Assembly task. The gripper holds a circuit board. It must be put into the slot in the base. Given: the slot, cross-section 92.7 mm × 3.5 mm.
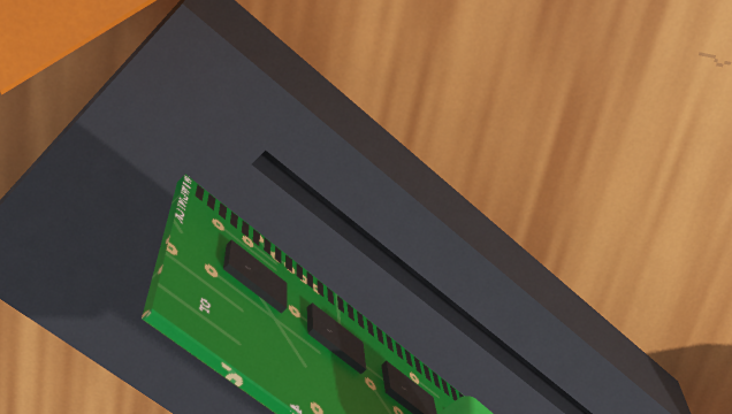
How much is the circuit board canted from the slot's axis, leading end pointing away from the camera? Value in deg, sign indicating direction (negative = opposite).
2
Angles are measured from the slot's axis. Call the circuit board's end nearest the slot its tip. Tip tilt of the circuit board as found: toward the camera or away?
As found, the tip is tilted 2° away from the camera.
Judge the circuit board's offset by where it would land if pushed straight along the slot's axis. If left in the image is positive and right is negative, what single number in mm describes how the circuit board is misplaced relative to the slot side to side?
+7.9 mm
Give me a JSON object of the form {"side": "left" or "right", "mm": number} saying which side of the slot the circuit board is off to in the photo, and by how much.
{"side": "left", "mm": 7.9}
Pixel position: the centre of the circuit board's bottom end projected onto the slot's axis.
(469, 403)
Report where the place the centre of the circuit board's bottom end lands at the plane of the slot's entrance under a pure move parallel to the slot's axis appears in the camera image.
(413, 281)
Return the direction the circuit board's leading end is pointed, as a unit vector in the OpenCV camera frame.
[-0.14, -0.37, 0.92]
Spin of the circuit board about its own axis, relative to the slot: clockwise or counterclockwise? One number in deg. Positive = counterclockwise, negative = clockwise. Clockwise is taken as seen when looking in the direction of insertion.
-2
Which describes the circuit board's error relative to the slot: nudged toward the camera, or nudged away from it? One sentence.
It's nudged toward the camera.
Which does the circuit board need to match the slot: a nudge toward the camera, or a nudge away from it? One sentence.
It needs a nudge away from the camera.
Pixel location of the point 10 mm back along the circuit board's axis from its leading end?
(423, 404)
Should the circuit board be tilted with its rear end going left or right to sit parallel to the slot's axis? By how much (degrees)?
left, 6°
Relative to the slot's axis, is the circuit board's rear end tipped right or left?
right
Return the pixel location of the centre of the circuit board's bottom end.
(415, 362)
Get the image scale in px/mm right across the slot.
5.7
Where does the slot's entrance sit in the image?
(461, 319)
